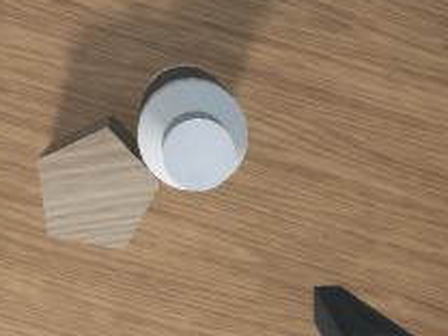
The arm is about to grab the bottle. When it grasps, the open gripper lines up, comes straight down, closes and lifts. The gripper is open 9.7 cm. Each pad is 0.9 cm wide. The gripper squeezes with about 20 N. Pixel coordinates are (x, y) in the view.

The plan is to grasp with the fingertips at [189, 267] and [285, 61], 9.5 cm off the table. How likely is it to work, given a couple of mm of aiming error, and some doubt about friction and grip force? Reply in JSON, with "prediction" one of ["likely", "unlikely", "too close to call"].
{"prediction": "unlikely"}
